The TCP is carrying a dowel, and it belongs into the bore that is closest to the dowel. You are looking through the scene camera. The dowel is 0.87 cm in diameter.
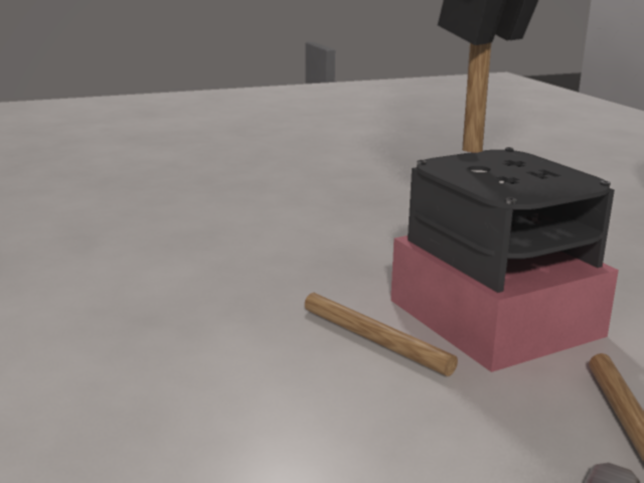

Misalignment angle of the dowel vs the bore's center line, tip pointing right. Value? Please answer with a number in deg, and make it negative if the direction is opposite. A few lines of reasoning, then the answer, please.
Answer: Tip at (472, 150)
30 mm back along its center line: (477, 78)
If it were straight, that would be at (478, 78)
The difference has a component of 0.7 px left
At about 2.48 px/mm, that's 0.7 / 2.48 = 0.3 mm
Its back end leans asin(0.3 / 30) = 1° that way, so its tip points right
=> +1

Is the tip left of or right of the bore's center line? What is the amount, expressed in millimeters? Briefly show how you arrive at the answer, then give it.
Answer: Tip at (472, 150), bore at (479, 168)
Gap along the axis ≈ 6.6 mm
Pushed straight in, it lands at (471, 165)
Its miss has a component of 8.6 px left
Scale that way ≈ 2.41 px/mm
Offset = 8.6 / 2.41 = 3.6 mm
=> Left, 3.6 mm

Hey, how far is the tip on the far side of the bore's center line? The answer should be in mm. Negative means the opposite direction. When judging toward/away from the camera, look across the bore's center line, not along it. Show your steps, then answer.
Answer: Tip at (472, 150), bore at (479, 168)
Gap along the axis ≈ 6.6 mm
Pushed straight in, it lands at (471, 165)
Its miss has a component of 2.9 px away from the camera
Scale that way ≈ 0.65 px/mm
Offset = 2.9 / 0.65 = 4.5 mm
=> +4.5

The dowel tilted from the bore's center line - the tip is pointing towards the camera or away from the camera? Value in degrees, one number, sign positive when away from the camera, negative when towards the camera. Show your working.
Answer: If it were straight, the dowel would be seen about 75° from end-on
It's seen about 80° from end-on
Its back end leans 80 - 75 = 5° away from the camera, so its tip points towards the camera
=> -5
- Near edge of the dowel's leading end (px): (472, 152)
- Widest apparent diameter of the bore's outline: 23 px
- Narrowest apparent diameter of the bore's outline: 6 px
